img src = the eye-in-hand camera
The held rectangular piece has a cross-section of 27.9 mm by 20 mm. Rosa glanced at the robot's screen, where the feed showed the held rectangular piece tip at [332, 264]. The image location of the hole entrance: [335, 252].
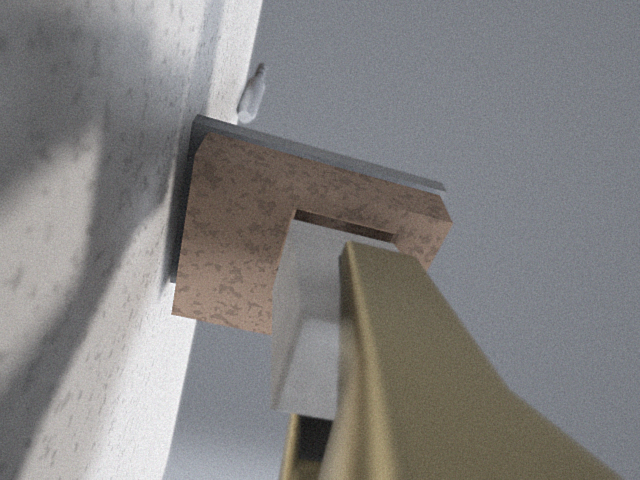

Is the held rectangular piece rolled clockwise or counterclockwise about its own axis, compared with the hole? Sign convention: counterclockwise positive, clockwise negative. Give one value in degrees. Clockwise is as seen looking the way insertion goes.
0
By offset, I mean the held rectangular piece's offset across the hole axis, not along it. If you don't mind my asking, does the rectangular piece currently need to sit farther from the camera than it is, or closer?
farther
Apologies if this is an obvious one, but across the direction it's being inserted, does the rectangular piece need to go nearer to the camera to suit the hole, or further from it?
further
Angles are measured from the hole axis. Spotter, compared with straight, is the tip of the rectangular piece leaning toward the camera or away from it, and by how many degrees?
Away from the camera, 13°
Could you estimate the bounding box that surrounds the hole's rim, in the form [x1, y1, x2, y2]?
[278, 210, 394, 289]
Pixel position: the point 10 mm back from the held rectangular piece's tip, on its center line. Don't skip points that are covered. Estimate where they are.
[337, 280]
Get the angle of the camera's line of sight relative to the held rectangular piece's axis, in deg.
25
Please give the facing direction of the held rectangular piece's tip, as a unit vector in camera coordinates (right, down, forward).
[-0.09, -0.35, 0.93]
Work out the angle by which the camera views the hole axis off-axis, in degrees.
36
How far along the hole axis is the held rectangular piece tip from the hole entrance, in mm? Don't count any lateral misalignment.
8 mm
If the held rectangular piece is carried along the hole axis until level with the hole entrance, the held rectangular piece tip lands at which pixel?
[331, 248]
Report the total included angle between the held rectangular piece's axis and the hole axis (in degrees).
14
